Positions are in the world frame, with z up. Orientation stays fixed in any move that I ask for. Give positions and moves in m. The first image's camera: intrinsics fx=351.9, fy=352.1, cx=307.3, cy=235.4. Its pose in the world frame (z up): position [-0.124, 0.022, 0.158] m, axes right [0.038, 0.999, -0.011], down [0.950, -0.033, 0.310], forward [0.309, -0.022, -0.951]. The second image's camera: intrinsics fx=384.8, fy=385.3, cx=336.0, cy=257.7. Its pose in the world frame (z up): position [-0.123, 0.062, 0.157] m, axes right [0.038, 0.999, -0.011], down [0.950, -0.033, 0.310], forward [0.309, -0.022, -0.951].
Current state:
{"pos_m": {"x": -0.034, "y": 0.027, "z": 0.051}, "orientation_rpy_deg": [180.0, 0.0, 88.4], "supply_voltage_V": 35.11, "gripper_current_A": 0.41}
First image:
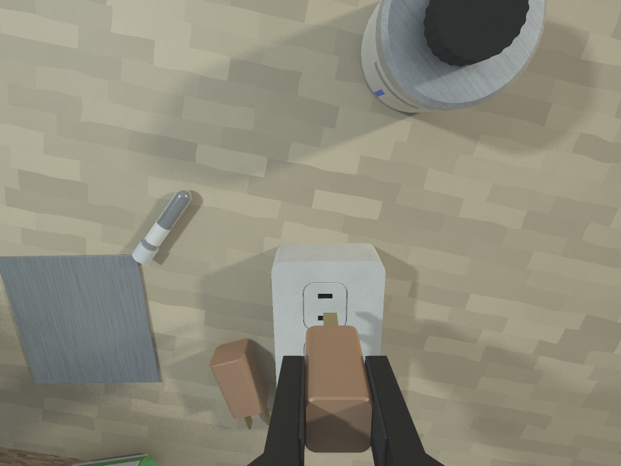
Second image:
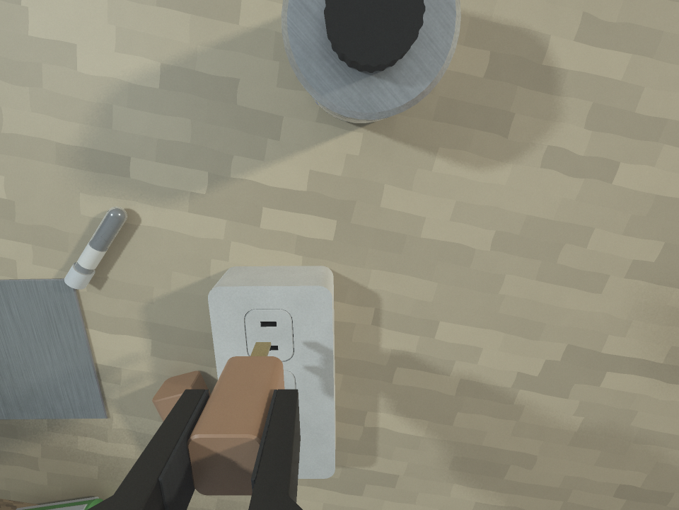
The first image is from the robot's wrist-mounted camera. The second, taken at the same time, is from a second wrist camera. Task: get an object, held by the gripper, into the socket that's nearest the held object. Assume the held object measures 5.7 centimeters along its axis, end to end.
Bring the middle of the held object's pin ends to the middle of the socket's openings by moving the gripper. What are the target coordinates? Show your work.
Now at {"x": -0.034, "y": 0.027, "z": 0.051}
Move by {"x": 0.001, "y": -0.002, "z": -0.019}
x: -0.034 + 0.001 = -0.033
y: 0.027 - 0.002 = 0.025
z: 0.051 - 0.019 = 0.032
So: {"x": -0.033, "y": 0.025, "z": 0.032}
